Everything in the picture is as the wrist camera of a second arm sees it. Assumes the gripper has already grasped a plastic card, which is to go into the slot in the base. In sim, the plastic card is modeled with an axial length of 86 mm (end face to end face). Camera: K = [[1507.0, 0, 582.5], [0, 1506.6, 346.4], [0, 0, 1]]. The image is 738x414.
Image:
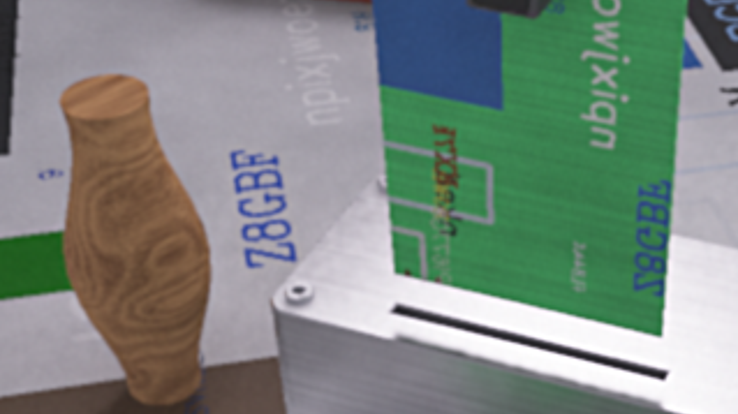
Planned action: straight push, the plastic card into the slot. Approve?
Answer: Yes. It's lined up and straight, so push it straight in.
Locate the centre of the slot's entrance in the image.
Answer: x=526, y=340
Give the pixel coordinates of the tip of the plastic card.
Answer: x=525, y=305
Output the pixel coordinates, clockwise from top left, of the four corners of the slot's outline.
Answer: x=395, y=303, x=669, y=370, x=664, y=380, x=389, y=312
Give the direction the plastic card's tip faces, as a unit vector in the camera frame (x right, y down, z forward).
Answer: [-0.02, 0.77, 0.64]
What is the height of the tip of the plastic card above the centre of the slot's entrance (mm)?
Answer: 9 mm
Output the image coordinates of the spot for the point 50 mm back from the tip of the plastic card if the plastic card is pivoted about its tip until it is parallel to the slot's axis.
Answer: x=523, y=69
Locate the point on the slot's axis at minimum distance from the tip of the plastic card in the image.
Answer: x=525, y=305
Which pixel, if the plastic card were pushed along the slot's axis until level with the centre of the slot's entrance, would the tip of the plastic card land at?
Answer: x=525, y=340
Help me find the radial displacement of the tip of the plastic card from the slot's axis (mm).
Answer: 0 mm
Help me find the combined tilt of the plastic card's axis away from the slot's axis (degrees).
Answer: 0.0°
